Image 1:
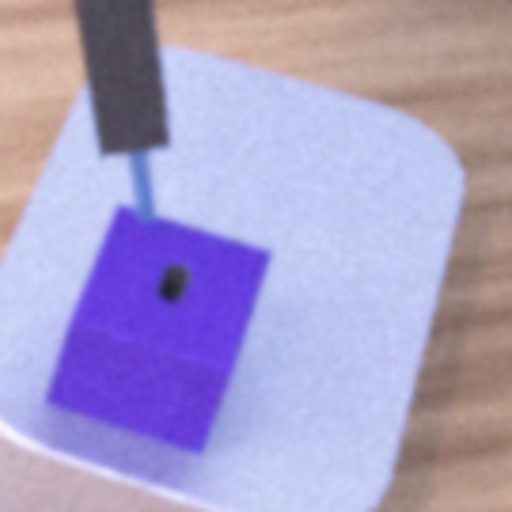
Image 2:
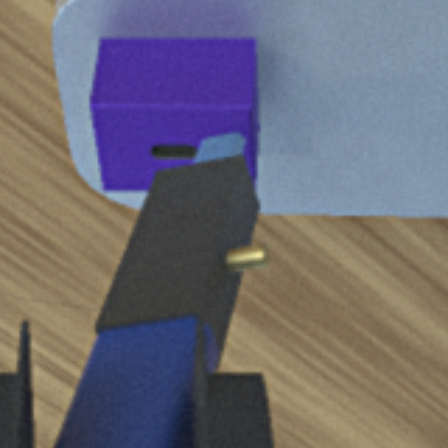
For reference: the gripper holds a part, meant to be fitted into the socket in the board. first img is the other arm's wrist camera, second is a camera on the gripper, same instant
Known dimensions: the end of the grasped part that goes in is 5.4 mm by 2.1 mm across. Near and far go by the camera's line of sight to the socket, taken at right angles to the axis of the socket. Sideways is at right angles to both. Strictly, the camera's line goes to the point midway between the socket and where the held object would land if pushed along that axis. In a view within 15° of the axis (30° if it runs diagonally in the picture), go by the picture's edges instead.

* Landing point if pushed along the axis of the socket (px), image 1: (138, 228)
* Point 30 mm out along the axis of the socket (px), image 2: (151, 355)
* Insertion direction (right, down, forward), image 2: [0.10, -0.72, 0.69]
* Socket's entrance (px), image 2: (174, 152)

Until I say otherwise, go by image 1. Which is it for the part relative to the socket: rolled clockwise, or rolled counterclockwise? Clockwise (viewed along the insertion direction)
Counterclockwise

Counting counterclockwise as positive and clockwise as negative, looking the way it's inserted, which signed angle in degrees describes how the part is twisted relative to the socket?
16.2°
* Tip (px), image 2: (223, 142)

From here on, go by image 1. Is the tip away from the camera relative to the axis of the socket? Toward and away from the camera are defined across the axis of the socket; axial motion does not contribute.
Yes
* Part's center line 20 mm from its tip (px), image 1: (121, 44)

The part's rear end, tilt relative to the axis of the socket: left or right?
Left

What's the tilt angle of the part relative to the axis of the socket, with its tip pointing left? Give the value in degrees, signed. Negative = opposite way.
-19.6
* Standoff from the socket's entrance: 3 mm
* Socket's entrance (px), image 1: (174, 282)
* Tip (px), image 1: (146, 205)
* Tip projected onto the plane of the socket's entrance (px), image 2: (224, 124)
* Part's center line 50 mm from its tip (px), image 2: (138, 403)

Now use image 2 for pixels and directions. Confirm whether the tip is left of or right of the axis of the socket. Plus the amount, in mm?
Right, 6 mm
